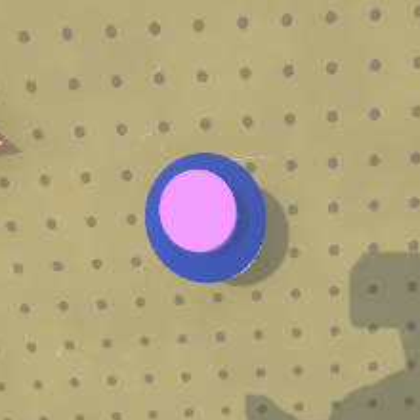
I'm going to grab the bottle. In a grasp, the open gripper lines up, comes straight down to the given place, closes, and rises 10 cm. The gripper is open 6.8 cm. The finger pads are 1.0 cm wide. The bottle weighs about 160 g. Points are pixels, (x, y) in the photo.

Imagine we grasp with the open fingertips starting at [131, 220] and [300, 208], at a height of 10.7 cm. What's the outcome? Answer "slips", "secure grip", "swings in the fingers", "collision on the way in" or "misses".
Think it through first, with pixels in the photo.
Way in: clear.
The fingers overlap it by 2.1 cm from their tips.
Width at the pads: 2.9 cm
Once gripped, the pads press on it about 20° from head-on.
Weight: about 160 g
Center of mass: [211, 225], 0.1 cm horizontally from the middle of where it's gripped
The pads can hold that.
Answer: secure grip
